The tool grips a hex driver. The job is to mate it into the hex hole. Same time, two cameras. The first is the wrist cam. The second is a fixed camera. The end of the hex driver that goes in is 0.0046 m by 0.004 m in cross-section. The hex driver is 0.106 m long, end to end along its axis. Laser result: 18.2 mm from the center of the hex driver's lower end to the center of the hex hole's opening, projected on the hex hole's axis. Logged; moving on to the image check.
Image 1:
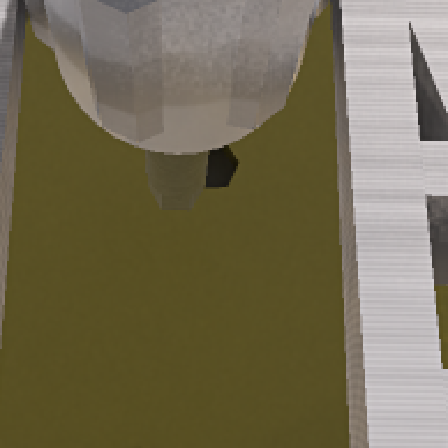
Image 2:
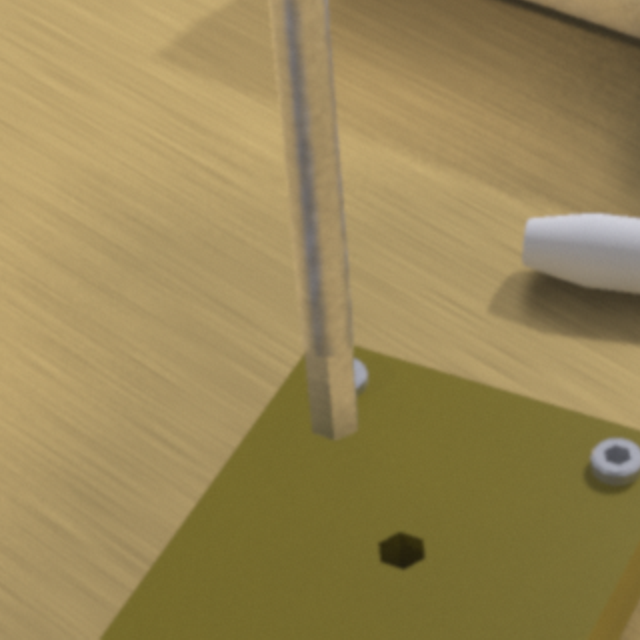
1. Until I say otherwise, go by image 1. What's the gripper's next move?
Roll the hex driver 5° counterclockwise, as seen from its back end. Move the hex driver 3.8 mm right and 4.0 mm up in the image. Then guide it straight in.
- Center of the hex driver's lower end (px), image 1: (176, 186)
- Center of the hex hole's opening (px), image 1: (212, 164)
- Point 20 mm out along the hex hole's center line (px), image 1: (224, 133)
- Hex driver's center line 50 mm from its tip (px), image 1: (178, 72)
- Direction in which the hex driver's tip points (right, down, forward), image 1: [0.00, 0.25, 0.97]
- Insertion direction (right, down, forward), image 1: [-0.03, 0.23, 0.97]
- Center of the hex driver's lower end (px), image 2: (335, 425)
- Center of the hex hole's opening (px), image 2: (401, 550)
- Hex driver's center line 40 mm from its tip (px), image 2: (302, 53)
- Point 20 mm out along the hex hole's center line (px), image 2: (394, 396)
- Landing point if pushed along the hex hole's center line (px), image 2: (344, 565)
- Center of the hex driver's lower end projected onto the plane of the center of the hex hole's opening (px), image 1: (169, 209)
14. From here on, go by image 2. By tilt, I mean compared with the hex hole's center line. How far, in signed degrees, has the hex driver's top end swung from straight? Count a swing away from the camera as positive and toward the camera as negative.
+2°
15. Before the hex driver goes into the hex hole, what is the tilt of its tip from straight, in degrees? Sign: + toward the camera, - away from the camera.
+2°
